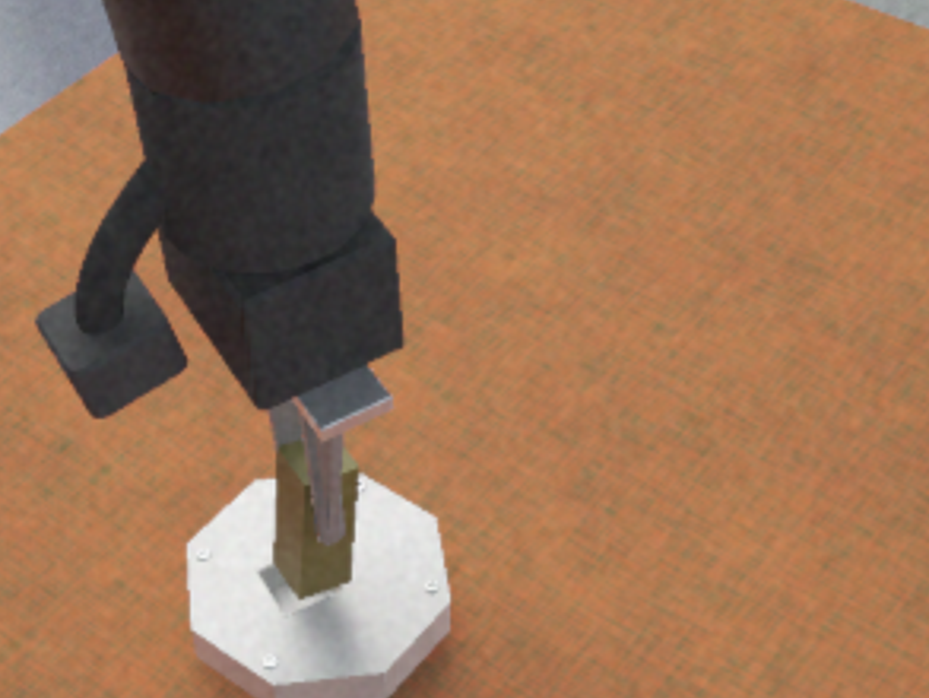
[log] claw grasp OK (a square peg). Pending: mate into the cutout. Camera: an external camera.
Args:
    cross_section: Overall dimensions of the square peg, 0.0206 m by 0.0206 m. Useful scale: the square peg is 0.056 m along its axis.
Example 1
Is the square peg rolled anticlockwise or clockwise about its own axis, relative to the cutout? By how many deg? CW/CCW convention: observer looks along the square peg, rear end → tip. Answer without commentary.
0 degrees
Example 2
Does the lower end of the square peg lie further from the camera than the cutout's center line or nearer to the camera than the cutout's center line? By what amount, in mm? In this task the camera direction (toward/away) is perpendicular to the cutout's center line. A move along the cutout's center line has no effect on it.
5.8 mm nearer
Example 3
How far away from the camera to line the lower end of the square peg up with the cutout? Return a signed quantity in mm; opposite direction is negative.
+5.8
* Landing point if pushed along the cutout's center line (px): (313, 592)
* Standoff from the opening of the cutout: 11.8 mm
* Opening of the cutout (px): (298, 580)
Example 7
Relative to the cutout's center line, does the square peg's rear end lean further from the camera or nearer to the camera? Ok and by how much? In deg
5 degrees further
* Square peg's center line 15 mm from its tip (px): (313, 542)
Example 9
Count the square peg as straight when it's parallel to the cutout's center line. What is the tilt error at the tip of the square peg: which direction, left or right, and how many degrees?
Left, 6°
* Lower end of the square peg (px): (311, 571)
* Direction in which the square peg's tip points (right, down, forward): [-0.04, 0.77, 0.64]
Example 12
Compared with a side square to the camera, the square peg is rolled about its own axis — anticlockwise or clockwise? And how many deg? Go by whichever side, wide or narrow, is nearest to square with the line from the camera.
30 degrees anticlockwise
